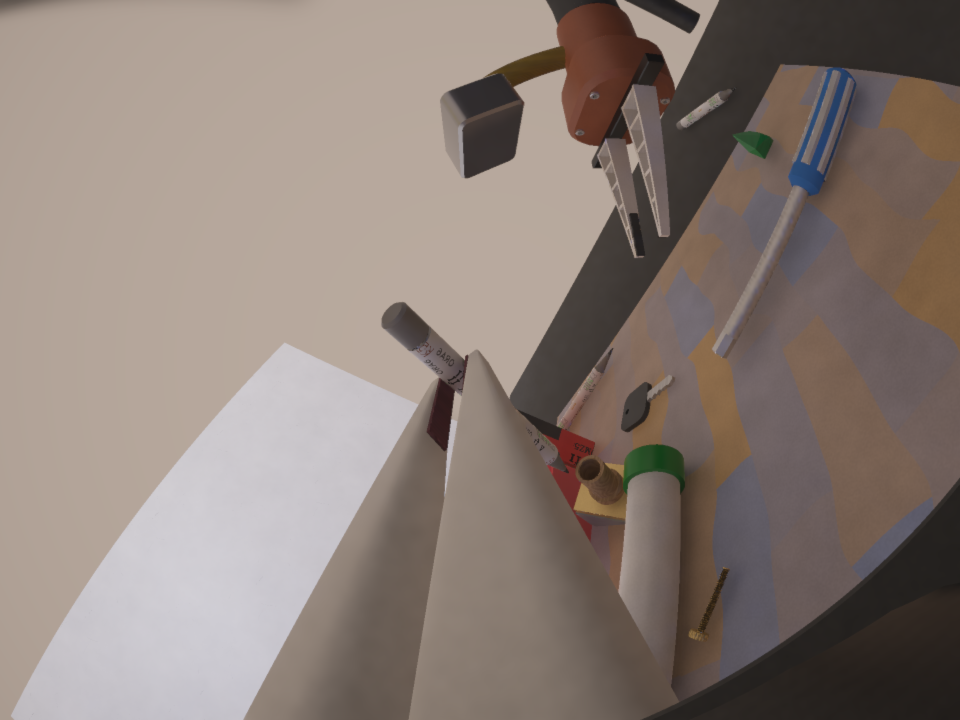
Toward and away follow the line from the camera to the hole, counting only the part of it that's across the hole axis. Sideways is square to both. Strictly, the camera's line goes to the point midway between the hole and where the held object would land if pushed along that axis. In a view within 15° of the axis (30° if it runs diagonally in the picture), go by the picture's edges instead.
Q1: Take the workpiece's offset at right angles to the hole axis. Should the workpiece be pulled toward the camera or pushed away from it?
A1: pulled
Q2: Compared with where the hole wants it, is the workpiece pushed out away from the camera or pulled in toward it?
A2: Pushed out
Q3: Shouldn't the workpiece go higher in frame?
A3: Yes
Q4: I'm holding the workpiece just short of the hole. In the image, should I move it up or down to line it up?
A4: up
